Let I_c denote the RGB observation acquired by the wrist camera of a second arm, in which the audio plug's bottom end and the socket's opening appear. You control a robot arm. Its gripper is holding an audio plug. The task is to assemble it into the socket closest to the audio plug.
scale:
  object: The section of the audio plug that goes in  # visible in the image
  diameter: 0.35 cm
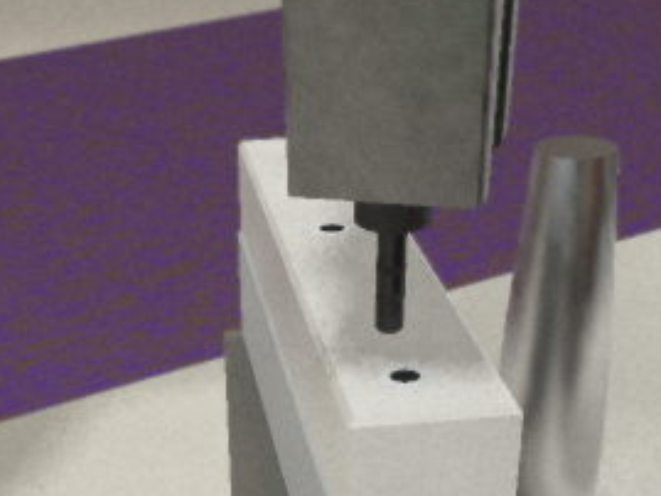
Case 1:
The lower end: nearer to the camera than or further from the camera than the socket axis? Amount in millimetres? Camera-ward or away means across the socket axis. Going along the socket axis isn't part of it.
0.2 mm nearer

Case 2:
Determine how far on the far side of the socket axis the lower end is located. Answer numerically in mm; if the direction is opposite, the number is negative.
-0.2

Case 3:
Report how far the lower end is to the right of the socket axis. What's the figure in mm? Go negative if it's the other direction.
-2.1

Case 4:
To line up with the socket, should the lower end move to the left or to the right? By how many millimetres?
2.1 mm right

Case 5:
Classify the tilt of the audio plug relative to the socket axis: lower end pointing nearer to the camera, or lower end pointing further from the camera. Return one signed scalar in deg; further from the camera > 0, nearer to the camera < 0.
5

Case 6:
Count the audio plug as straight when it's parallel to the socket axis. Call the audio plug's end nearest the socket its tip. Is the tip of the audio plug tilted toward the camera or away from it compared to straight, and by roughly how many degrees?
Away from the camera, 5°
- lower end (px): (388, 329)
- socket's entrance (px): (404, 376)
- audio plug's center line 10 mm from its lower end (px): (391, 251)
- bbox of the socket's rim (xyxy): [389, 369, 420, 382]
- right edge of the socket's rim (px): (420, 376)
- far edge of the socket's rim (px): (405, 369)
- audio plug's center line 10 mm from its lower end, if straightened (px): (391, 248)
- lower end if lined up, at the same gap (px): (406, 329)
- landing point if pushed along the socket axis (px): (387, 377)
